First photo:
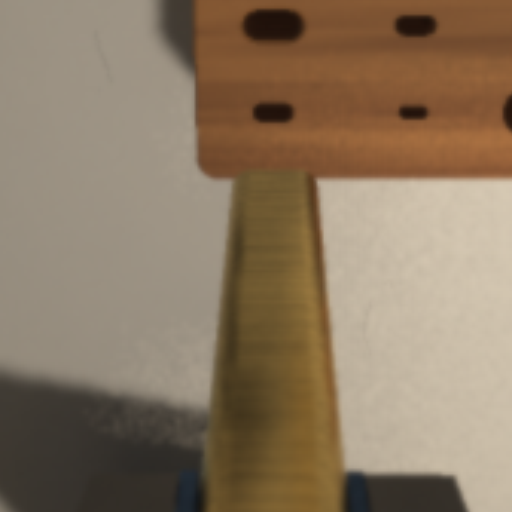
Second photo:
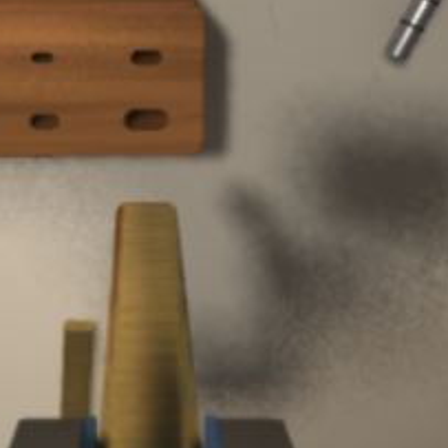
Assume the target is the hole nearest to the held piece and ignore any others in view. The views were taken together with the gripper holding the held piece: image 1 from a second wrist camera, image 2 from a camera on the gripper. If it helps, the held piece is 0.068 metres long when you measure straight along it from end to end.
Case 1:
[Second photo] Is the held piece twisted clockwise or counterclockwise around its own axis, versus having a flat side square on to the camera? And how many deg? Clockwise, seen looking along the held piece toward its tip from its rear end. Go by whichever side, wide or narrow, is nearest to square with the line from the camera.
0 degrees

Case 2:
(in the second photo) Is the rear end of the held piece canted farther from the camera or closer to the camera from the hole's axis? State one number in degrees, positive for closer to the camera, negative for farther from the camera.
-1

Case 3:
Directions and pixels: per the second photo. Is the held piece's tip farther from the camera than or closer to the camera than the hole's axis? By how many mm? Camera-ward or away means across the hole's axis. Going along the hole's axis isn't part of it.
closer, 3.2 mm

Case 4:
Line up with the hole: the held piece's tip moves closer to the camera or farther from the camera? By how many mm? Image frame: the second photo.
farther, 3.2 mm

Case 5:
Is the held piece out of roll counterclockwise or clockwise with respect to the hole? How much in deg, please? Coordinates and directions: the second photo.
0 degrees

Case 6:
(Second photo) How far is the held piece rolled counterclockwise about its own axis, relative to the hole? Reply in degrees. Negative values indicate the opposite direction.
0
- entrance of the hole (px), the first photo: (273, 25)
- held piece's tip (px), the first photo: (274, 188)
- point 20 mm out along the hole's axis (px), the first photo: (273, 70)
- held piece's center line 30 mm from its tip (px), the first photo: (274, 380)
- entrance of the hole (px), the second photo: (146, 121)
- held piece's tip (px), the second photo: (146, 214)
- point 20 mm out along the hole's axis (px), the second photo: (146, 158)
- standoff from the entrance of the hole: 47.3 mm
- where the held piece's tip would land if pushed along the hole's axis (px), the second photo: (146, 107)
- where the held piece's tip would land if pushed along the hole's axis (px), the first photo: (273, 45)
